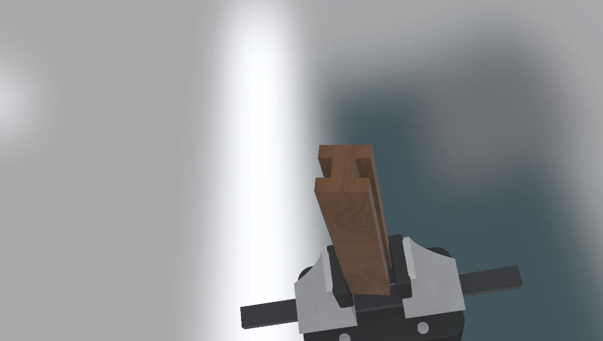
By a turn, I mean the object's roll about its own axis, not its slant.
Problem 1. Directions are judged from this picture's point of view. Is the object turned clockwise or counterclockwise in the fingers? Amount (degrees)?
clockwise, 12°
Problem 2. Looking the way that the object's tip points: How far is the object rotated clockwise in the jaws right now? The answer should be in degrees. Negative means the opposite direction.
-12
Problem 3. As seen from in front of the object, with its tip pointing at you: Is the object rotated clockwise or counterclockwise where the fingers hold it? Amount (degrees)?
clockwise, 12°
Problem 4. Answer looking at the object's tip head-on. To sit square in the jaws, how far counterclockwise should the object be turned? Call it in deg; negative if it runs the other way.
12
